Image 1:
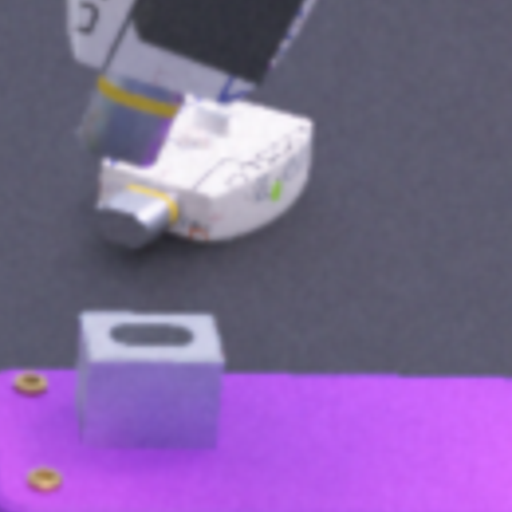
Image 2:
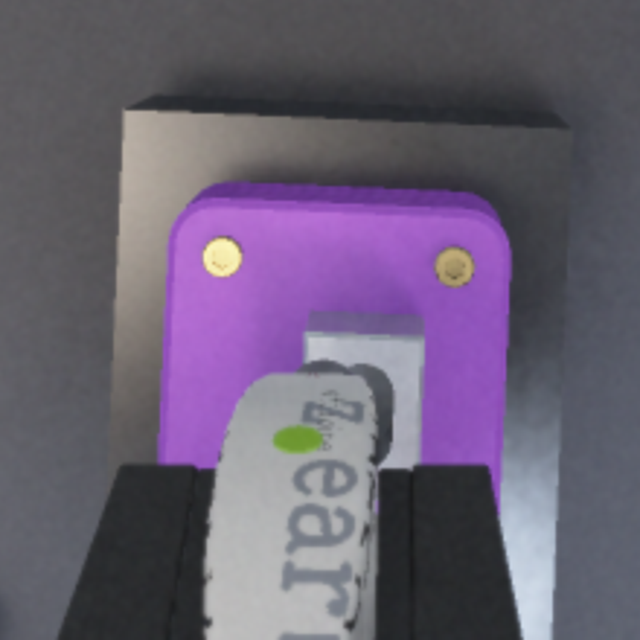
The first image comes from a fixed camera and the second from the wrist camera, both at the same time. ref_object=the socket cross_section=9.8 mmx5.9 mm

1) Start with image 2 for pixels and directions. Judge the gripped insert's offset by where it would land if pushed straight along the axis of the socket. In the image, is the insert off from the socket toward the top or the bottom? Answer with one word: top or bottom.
top

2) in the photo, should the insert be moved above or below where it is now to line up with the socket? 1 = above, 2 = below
2

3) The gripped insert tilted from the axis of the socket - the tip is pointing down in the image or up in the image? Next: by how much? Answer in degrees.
18° up

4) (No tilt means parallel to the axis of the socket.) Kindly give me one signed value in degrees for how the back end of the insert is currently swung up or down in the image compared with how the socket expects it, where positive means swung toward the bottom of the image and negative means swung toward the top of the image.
+18°

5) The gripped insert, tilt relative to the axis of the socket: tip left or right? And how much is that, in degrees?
1° right

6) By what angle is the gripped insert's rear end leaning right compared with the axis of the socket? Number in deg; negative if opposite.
-1

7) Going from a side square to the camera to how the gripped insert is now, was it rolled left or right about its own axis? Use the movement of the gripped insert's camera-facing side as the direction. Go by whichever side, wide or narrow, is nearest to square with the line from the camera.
Left
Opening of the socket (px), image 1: (152, 335)
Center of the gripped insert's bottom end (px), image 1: (115, 152)
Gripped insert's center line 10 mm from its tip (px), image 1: (149, 73)
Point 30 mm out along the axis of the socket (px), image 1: (171, 87)
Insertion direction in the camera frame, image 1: [-0.07, 0.93, 0.36]
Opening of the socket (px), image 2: (361, 417)
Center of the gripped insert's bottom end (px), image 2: (324, 410)
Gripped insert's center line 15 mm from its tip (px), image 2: (310, 520)
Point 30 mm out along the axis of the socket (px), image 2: (353, 510)
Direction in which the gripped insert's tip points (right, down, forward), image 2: [0.02, -0.29, 0.96]
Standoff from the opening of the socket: 23.4 mm
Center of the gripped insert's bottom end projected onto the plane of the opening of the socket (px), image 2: (334, 351)
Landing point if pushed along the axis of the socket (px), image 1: (101, 345)

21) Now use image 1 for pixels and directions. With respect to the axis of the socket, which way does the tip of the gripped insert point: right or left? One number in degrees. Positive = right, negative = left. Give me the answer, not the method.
-18

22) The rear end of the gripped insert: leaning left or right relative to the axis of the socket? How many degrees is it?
18° right
